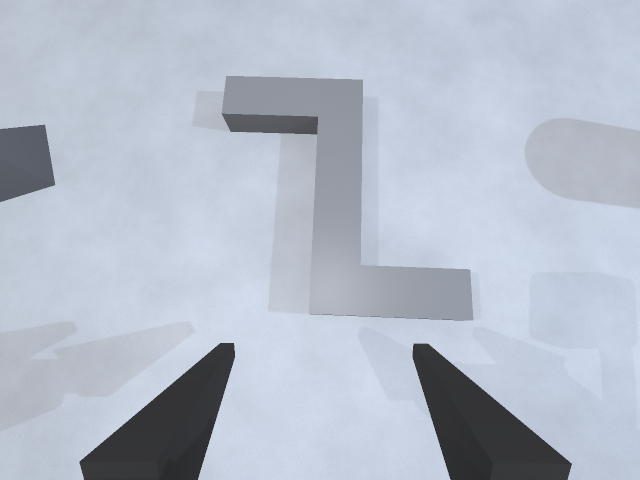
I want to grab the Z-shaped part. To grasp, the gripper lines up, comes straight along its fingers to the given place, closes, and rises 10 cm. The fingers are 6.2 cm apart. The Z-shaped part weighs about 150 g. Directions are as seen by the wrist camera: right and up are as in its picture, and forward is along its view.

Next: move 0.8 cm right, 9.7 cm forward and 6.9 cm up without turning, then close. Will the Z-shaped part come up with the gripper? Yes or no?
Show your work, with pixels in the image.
Open fingertips: (285, 191) and (382, 190)
Their height above the table: 1.1 cm
Way in: clear.
The fingers overlap it by 1.4 cm from their tips.
Width at the pads: 2.8 cm
Once gripped, the pads press on it head-on.
Weight: about 150 g
Center of mass: (337, 193)
The pads can hold that.
Answer: Yes

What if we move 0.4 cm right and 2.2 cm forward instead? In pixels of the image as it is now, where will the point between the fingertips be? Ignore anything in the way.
(332, 332)
